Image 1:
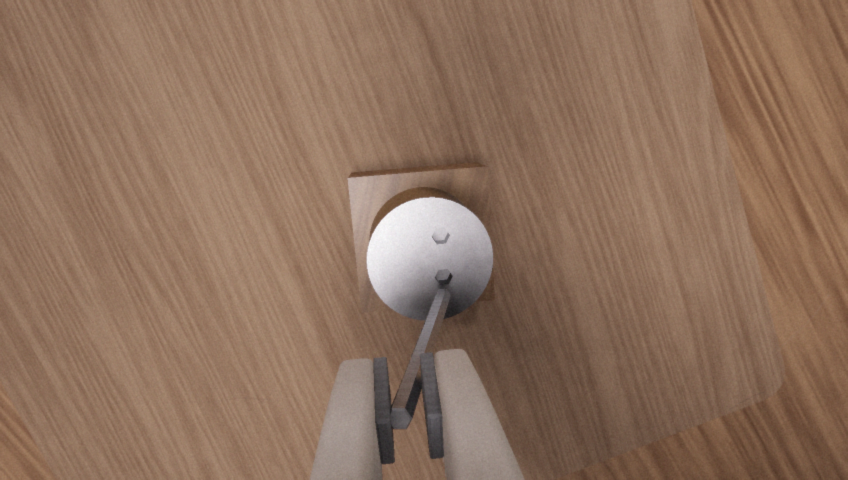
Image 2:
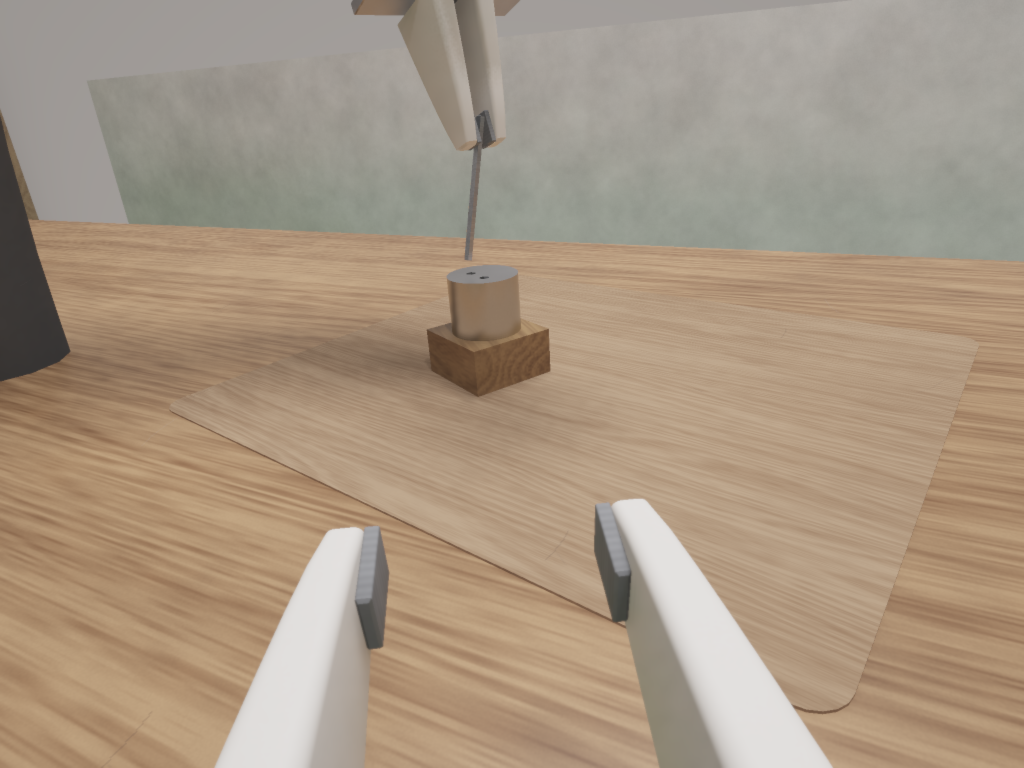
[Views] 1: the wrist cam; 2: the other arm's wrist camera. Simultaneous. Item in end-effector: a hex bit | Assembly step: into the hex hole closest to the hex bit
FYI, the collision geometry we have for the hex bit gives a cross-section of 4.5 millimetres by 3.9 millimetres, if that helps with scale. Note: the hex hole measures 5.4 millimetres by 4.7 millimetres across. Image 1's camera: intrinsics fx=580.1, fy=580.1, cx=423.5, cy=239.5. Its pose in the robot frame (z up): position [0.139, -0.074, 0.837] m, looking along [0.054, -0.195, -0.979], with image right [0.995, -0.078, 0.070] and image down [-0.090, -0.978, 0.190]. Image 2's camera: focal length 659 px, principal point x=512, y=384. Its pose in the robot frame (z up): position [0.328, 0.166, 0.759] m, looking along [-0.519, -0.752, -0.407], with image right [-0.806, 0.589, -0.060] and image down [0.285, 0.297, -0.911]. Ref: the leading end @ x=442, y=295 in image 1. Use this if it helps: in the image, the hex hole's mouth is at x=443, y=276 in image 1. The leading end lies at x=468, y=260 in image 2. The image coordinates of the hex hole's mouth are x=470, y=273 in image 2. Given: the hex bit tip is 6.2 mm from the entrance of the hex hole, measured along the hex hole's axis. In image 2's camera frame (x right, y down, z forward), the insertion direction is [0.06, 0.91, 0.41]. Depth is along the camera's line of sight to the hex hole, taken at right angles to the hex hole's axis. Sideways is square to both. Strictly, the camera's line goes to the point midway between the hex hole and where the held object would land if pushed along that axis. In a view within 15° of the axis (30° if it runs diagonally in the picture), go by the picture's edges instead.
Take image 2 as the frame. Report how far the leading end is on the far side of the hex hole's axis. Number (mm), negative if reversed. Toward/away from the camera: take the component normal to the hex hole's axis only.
4
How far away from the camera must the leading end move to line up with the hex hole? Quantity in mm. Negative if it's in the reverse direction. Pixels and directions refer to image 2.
-4
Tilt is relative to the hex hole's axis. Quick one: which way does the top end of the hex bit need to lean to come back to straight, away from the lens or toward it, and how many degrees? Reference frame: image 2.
Toward the lens, 6°
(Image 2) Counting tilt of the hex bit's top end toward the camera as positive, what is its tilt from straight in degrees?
-6°
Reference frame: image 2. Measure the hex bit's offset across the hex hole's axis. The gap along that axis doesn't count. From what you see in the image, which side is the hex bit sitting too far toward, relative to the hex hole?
The left
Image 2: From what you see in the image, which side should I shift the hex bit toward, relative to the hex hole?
The right
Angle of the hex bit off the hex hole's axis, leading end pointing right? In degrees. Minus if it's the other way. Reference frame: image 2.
-10
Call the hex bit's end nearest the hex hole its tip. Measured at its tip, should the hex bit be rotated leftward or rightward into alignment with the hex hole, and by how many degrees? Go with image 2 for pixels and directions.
Rightward, 10°
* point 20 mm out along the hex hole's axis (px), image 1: x=451, y=296
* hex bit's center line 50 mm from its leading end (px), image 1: x=416, y=369
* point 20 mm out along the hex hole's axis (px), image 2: x=467, y=234
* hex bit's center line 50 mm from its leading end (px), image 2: x=476, y=158
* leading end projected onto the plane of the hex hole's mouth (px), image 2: x=469, y=271
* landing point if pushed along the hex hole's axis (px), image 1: x=440, y=289
